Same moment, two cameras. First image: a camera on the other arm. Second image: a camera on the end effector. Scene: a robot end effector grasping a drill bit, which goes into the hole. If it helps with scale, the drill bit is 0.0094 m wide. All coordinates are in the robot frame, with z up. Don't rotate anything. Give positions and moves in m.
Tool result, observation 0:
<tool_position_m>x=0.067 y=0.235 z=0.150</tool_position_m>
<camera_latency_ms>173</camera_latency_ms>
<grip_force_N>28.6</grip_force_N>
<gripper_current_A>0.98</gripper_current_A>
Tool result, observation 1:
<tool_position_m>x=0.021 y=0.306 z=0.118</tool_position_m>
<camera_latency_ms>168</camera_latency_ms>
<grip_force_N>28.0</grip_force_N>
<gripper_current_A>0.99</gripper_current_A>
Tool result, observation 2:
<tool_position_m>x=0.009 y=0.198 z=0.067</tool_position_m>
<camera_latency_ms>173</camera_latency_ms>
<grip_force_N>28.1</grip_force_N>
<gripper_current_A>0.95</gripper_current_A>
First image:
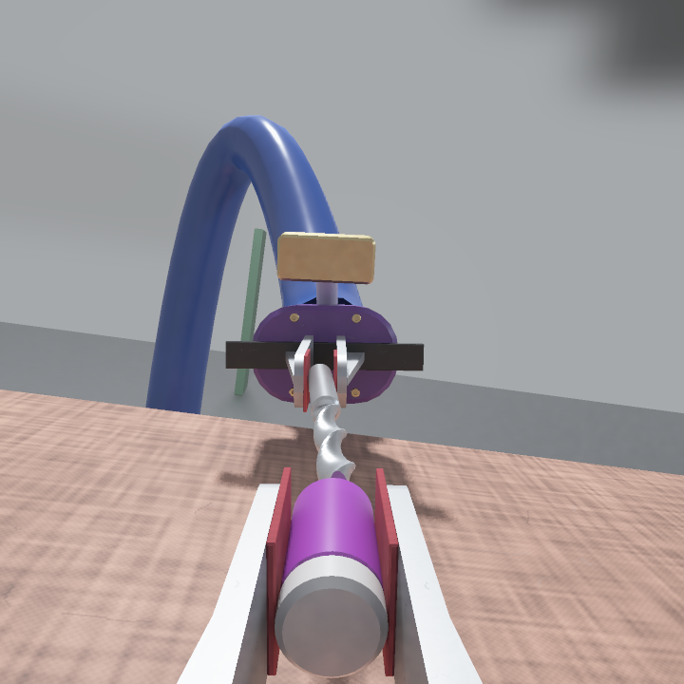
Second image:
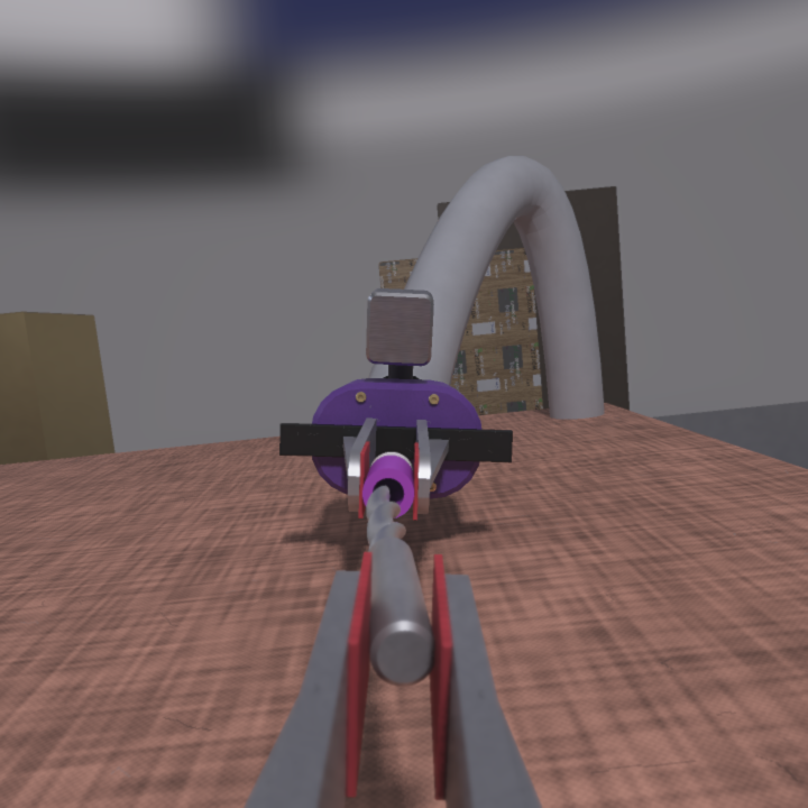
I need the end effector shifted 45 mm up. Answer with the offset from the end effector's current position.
x=0.000 y=0.000 z=0.045

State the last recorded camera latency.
173 ms
